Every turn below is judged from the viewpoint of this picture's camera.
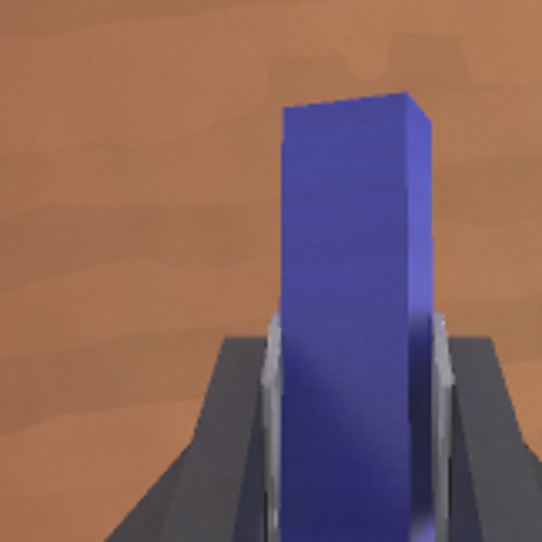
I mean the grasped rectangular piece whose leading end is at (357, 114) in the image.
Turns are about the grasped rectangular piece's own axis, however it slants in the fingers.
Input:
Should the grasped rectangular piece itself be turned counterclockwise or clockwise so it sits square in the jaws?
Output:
clockwise
